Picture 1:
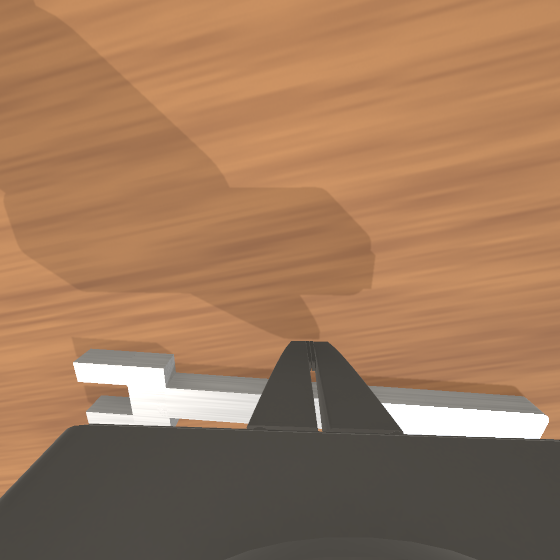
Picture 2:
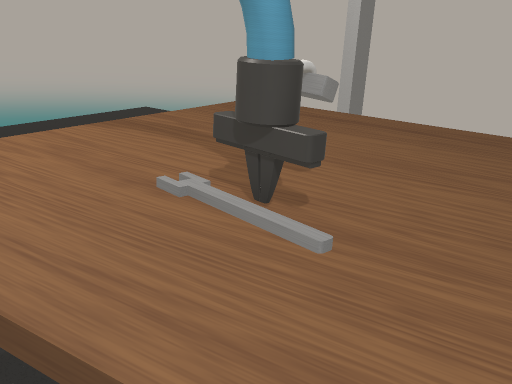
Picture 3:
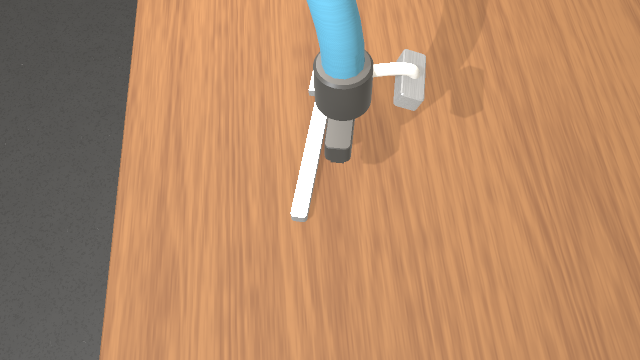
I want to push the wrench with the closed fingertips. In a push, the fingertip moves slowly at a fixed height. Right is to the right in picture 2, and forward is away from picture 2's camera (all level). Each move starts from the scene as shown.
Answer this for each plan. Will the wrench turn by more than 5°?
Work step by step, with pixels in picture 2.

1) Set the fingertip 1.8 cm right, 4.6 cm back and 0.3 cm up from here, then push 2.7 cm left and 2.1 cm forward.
Center of mass: (231, 204)
Path: (280, 215) to (253, 206)
Looking along the push, its line passes 0.8 cm right of the center of mass.
The fingertip meets that side 81° from head-on, so it slides along it, and the force ends up near the center of mass.
Answer: No.

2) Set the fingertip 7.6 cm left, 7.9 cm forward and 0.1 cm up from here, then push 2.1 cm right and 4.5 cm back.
Center of mass: (231, 204)
Path: (197, 175) to (212, 187)
The line of the push goes through the center of mass.
That leaves almost no lever to turn it.
Answer: No.
